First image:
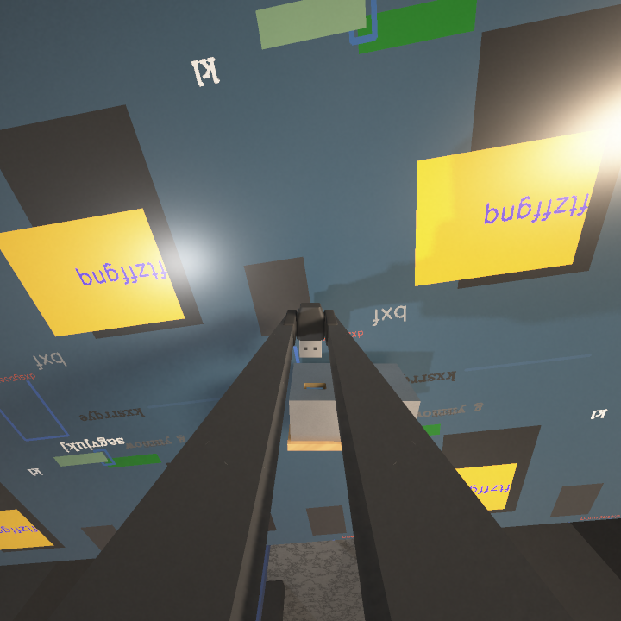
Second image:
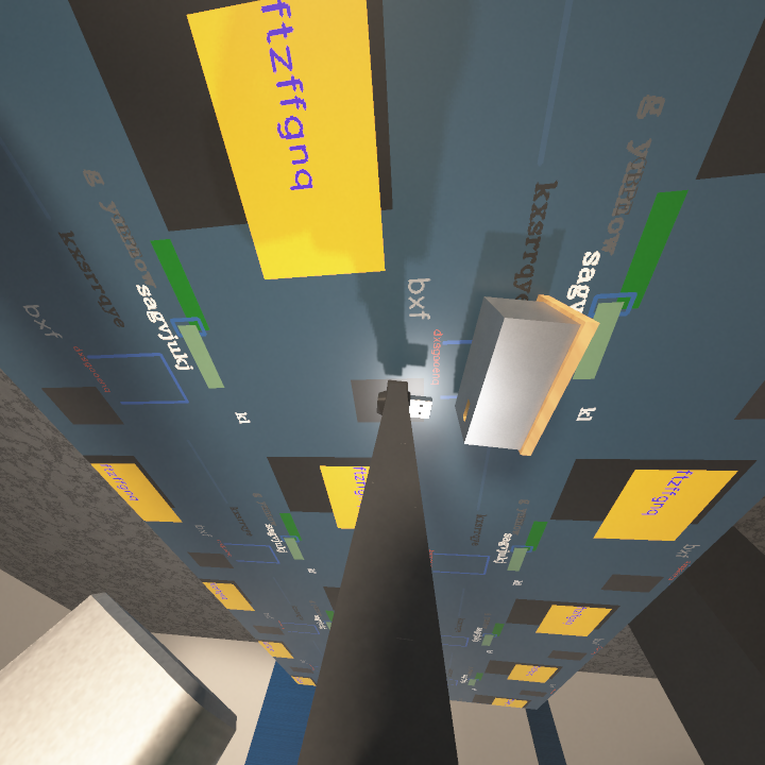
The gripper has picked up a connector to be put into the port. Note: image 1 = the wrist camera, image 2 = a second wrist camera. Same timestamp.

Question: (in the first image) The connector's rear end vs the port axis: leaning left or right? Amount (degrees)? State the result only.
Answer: 0°
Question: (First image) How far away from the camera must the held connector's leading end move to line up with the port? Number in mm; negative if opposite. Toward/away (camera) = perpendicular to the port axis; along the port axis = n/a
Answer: -2.3
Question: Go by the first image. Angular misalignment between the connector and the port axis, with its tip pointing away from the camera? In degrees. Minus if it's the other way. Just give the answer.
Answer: 0
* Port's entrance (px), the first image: (315,386)
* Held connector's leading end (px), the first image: (310,355)
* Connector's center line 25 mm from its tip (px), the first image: (310,313)
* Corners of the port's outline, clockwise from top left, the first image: (304,383), (325,383), (326,389), (303,389)
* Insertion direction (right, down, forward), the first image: [0.00, 0.94, 0.35]
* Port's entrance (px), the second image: (466,410)
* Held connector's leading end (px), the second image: (430,408)
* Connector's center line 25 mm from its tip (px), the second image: (385,403)
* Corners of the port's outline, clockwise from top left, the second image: (468,398), (470,403), (464,422), (462,416)
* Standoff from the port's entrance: 18.6 mm
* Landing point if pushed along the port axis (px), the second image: (464,411)
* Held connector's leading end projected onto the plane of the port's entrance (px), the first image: (310,383)
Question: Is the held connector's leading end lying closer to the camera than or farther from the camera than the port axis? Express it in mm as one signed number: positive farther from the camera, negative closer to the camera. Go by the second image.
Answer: +3.4
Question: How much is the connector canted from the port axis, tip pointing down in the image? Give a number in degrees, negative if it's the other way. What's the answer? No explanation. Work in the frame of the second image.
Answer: 0
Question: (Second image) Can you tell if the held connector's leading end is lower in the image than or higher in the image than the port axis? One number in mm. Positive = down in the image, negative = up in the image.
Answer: +0.8
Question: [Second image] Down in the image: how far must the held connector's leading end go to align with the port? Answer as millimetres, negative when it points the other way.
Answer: -0.8
